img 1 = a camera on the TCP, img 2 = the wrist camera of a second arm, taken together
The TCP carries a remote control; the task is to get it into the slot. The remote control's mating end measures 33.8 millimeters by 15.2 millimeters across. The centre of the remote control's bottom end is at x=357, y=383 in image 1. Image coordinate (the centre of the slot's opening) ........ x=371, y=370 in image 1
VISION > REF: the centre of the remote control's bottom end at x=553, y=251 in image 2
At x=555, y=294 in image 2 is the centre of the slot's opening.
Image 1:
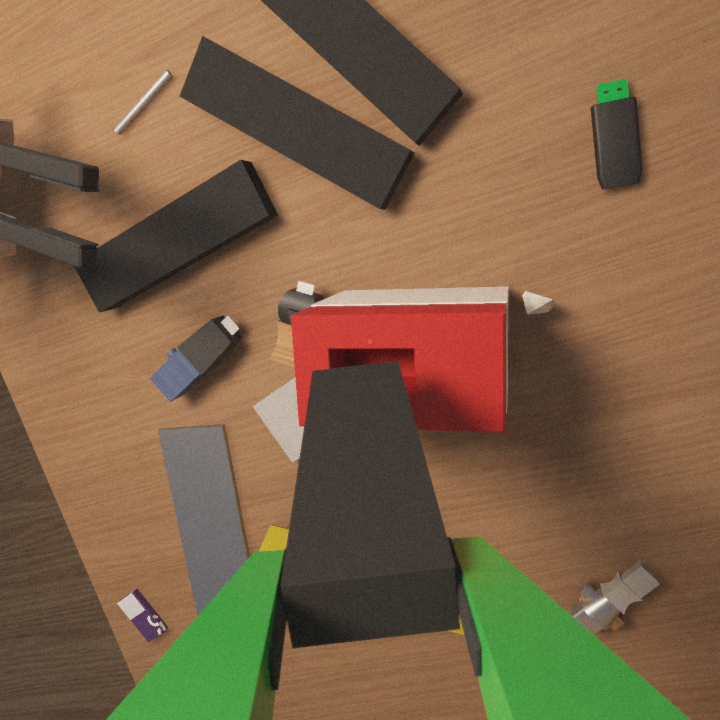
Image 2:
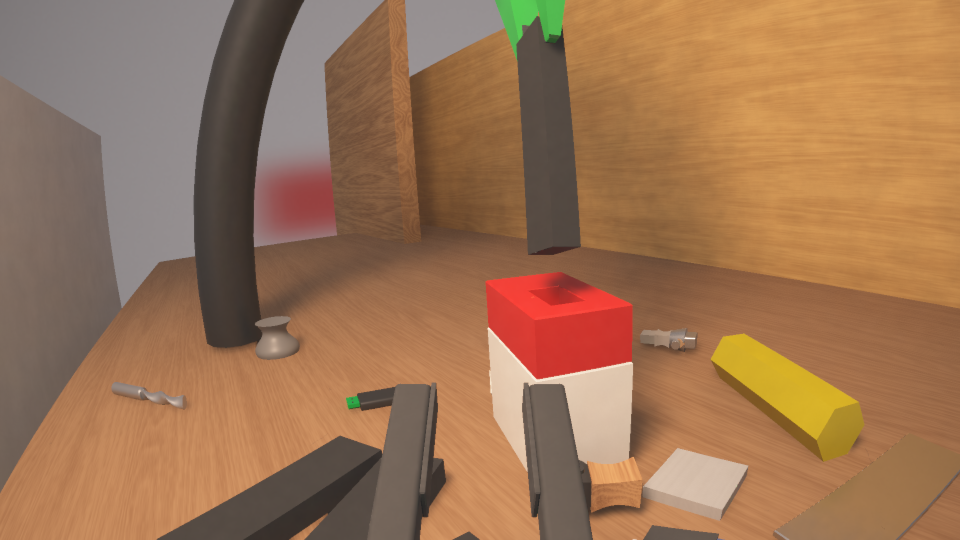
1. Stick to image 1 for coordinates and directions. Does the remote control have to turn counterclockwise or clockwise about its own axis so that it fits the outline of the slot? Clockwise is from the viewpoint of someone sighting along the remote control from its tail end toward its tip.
Clockwise

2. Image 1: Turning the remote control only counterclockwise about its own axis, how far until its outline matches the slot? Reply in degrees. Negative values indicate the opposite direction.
-3

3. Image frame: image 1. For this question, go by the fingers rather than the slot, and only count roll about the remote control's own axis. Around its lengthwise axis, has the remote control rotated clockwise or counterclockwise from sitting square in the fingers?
Counterclockwise

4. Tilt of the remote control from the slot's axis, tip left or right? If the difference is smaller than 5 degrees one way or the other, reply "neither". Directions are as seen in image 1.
Left

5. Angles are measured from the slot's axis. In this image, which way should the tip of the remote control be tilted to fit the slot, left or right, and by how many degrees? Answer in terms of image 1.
Right, 15 degrees

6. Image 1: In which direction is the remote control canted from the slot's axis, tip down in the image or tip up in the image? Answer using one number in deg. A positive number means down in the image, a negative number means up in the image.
-5

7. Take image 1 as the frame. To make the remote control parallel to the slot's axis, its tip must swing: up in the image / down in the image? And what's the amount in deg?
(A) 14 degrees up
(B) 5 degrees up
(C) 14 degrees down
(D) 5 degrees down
D

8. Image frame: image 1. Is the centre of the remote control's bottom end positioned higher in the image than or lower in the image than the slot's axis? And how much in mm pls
0 mm
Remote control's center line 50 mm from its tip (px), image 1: x=360, y=436
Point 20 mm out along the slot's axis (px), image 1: x=360, y=382
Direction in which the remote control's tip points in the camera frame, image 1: [-0.03, -0.31, 0.95]
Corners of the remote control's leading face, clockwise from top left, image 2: x=527, y=254, x=553, y=246, x=580, y=247, x=553, y=255
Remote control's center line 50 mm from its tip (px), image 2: x=547, y=158
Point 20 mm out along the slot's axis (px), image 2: x=553, y=257
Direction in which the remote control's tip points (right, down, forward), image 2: [0.03, 1.00, -0.08]
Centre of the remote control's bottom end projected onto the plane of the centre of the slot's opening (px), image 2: x=554, y=295
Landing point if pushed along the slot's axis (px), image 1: x=370, y=369

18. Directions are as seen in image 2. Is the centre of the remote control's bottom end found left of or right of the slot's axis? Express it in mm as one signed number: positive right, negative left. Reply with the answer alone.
0

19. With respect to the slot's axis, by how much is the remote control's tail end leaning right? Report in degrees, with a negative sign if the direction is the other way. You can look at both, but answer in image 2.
0
